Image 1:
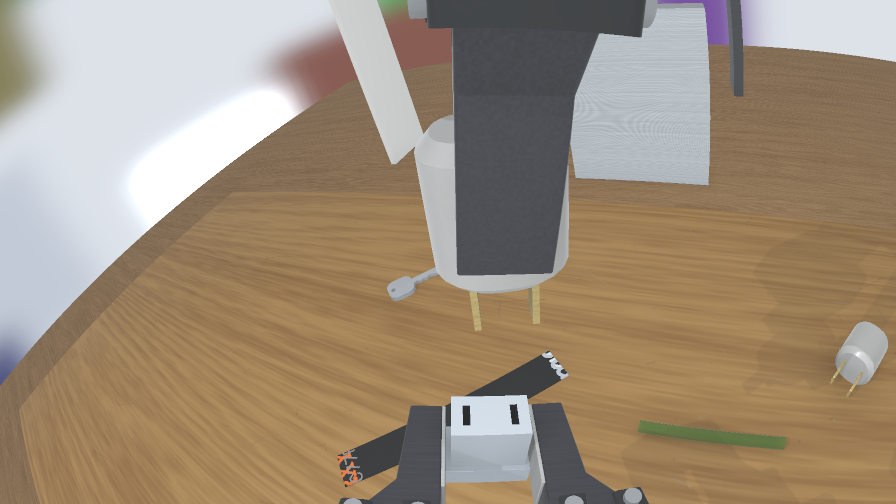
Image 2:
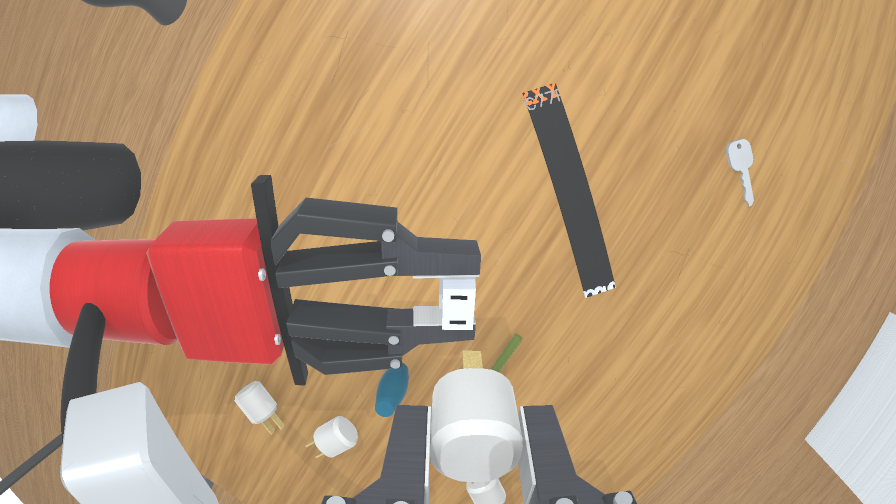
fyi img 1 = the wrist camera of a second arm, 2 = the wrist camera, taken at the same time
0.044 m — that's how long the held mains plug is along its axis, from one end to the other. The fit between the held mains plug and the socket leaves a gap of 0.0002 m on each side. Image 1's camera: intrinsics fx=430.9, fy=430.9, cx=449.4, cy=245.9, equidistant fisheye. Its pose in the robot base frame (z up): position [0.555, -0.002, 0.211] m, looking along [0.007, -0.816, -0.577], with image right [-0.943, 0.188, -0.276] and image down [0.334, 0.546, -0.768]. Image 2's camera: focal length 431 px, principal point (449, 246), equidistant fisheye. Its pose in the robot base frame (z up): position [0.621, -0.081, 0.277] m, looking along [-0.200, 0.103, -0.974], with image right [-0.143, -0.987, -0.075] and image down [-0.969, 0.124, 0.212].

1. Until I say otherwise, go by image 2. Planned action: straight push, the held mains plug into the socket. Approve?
Not yet. Swing the held mains plug's back end 8° away from the viewer, pivoting on its leading end. Shift the held mains plug 3 mm to the left and 2 mm toward the viewer. Then push it straight in.

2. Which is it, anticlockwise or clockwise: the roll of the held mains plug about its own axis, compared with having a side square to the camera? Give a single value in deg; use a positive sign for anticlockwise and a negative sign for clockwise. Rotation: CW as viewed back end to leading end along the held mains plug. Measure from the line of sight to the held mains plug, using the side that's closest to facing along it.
-6

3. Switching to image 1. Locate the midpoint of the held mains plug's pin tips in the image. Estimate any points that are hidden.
(506, 318)

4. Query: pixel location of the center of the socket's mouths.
(490, 414)

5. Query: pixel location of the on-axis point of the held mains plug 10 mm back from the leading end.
(503, 283)

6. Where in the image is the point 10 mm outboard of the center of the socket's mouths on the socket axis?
(493, 391)

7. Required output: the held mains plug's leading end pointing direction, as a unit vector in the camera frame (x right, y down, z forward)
[0.14, 0.84, 0.53]

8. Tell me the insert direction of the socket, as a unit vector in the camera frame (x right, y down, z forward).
[0.00, 0.85, 0.52]

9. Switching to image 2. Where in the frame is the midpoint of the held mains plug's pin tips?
(470, 366)

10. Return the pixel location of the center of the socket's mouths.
(458, 310)

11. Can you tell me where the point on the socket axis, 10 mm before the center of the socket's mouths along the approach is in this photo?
(459, 325)

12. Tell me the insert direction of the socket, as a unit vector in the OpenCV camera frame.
[-0.01, -0.48, 0.88]

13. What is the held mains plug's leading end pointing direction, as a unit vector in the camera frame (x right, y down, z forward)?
[0.00, -0.35, 0.94]

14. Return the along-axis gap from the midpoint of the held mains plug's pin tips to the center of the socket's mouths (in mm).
31 mm

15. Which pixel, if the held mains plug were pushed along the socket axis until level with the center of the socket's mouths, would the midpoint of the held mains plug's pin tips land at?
(467, 313)

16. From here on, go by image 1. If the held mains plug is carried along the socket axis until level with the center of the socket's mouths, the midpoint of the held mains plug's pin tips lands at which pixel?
(496, 404)

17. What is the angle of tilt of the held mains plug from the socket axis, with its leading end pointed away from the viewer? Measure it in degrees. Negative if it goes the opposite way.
2
